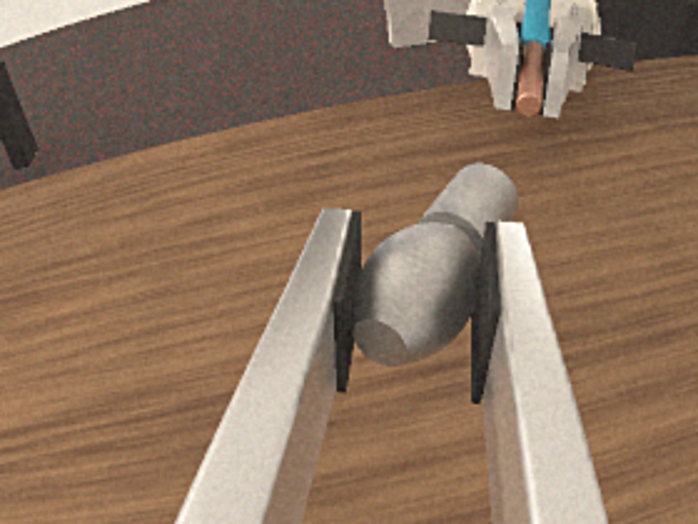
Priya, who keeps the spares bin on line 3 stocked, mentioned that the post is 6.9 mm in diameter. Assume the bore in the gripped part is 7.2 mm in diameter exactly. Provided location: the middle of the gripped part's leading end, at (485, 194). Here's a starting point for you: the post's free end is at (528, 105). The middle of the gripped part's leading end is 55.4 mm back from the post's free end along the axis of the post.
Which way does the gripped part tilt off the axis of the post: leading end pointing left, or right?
Right

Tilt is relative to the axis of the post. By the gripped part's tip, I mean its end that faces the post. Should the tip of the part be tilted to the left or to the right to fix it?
The tip should be tilted to the left.

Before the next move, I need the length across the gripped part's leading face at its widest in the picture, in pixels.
70 px

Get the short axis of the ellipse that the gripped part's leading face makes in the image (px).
57 px

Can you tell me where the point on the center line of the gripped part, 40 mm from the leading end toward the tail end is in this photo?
(394, 323)

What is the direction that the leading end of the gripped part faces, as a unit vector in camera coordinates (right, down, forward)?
[0.44, -0.58, 0.69]

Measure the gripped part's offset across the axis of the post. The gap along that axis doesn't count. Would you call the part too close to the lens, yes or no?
Yes

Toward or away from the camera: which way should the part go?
Away from the camera

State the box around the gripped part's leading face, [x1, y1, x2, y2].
[452, 163, 518, 224]

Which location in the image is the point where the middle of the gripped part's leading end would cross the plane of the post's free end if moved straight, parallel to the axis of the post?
(506, 84)
